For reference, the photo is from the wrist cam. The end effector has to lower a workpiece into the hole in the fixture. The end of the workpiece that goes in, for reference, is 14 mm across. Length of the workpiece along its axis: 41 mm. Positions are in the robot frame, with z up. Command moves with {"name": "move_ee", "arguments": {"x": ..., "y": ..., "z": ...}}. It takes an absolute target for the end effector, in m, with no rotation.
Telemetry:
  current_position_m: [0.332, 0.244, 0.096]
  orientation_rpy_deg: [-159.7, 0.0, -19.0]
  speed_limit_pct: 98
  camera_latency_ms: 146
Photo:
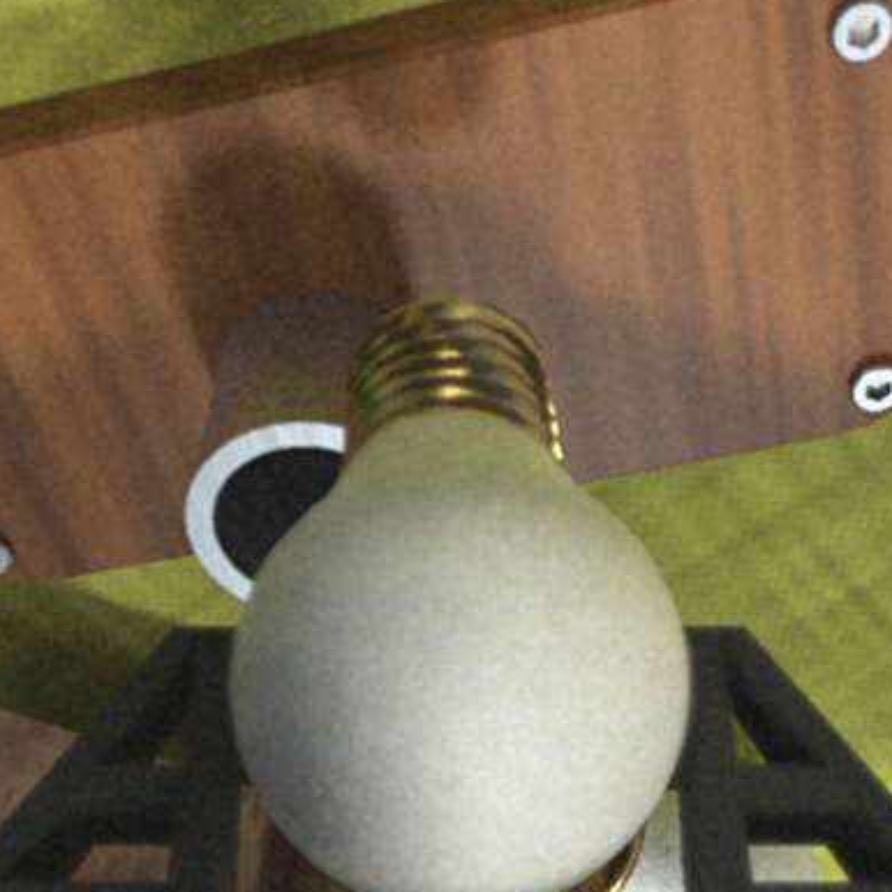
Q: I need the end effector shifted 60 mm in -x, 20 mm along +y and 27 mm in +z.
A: {"name": "move_ee", "arguments": {"x": 0.272, "y": 0.264, "z": 0.123}}
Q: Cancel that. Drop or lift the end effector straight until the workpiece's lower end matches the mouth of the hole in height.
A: {"name": "move_ee", "arguments": {"x": 0.332, "y": 0.244, "z": 0.094}}
